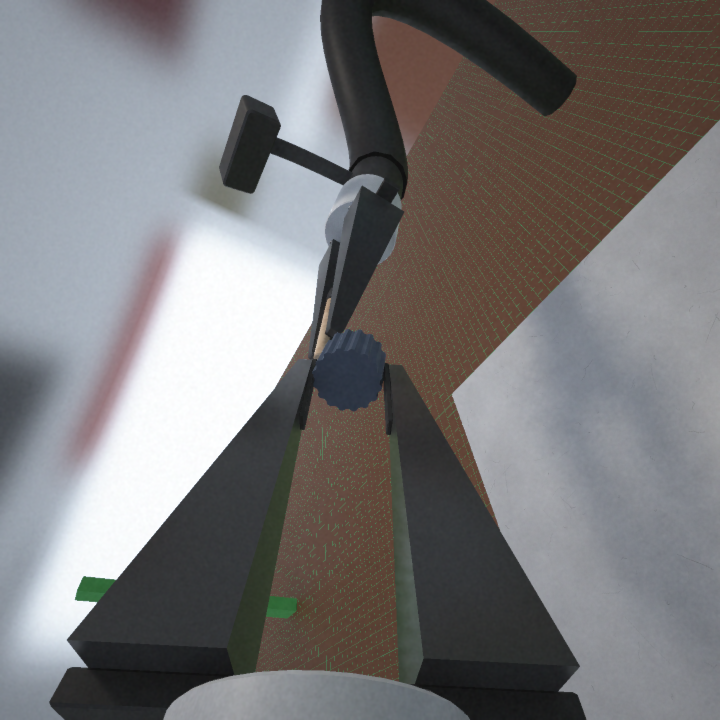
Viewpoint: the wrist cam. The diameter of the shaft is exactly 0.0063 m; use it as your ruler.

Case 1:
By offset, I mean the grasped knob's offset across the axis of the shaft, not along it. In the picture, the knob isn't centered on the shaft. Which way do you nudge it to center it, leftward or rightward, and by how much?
Leftward, 17.3 mm
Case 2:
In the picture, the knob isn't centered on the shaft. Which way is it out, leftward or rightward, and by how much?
Rightward, 17.3 mm
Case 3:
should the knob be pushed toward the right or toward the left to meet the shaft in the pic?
toward the left
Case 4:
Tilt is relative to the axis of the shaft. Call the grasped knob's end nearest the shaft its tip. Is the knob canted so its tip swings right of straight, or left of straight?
Right
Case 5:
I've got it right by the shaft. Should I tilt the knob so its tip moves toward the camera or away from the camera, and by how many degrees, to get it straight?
Tip toward the camera, 6°
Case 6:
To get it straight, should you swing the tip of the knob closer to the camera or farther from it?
closer
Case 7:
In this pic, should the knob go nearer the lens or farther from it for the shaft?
Farther
